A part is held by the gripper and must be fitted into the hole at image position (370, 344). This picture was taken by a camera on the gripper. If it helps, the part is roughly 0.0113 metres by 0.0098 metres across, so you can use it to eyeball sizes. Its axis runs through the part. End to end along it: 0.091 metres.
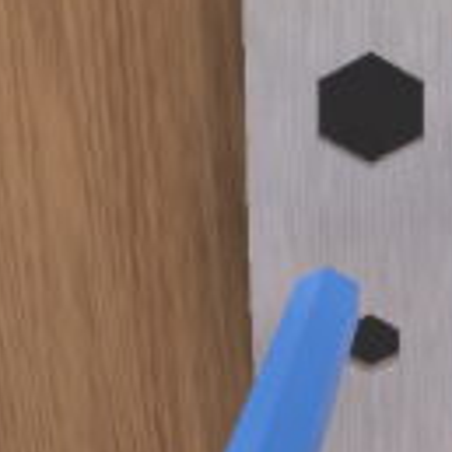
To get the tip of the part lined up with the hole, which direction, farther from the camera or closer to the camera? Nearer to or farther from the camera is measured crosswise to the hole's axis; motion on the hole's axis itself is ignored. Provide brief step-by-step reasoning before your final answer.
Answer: Leading end at (328, 298), hole at (370, 344)
Gap along the axis ≈ 16.5 mm
Pushed straight in, it lands at (334, 257)
Its miss has a component of 82.2 px closer to the camera
Scale that way ≈ 5.27 px/mm
Offset = 82.2 / 5.27 = 15.6 mm
Answer: farther
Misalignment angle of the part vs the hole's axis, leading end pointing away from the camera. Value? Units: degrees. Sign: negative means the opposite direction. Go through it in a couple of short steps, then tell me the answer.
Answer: Leading end at (328, 298)
30 mm back along its center line: (295, 392)
If it were straight, that would be at (313, 391)
The difference has a component of 4.2 px farther from the camera
At about 6.34 px/mm, that's 4.2 / 6.34 = 0.7 mm
Its rear end leans asin(0.7 / 30) = 1° that way, so its leading end points closer to the camera
Answer: -1
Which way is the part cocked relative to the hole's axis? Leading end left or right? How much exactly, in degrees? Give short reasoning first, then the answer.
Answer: Leading end at (328, 298)
30 mm back along its center line: (295, 392)
If it were straight, that would be at (313, 391)
The difference has a component of 18.3 px left
At about 7.43 px/mm, that's 18.3 / 7.43 = 2.5 mm
Its rear end leans asin(2.5 / 30) = 5° that way, so its leading end points right
Answer: right, 5°
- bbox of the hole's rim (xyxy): [340, 315, 400, 372]
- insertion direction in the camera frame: [0.00, -0.17, 0.98]
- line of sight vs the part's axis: 27°
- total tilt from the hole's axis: 5°
